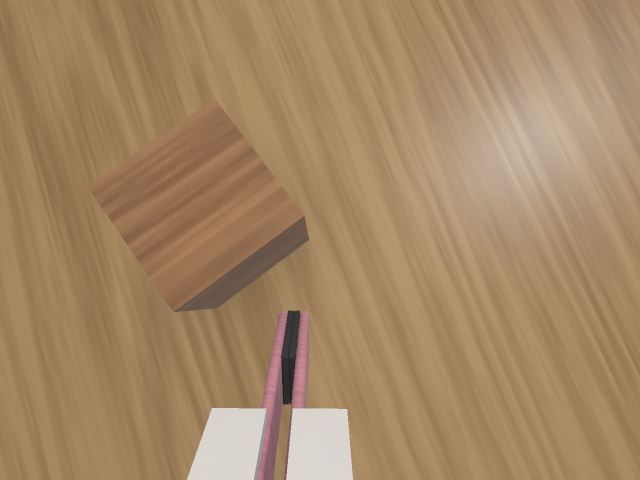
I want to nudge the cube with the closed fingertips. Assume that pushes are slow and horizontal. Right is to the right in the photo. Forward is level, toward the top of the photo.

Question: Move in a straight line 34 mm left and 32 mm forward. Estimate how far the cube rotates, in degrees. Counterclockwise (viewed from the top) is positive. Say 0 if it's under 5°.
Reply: -13

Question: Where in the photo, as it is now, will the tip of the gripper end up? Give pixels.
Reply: [209, 249]

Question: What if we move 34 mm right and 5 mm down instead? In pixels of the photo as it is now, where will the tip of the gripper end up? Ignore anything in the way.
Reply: [381, 330]

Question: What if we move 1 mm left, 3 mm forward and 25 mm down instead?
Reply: [296, 320]
